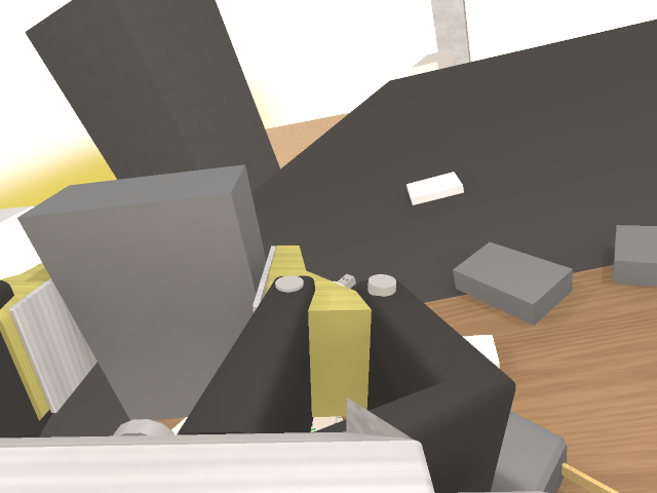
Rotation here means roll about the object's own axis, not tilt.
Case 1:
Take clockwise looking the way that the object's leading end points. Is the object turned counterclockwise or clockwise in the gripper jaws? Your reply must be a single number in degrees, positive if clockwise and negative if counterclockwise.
-6

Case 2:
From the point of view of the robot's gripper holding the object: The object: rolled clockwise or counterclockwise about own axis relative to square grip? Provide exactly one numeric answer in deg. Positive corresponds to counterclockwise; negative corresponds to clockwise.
6
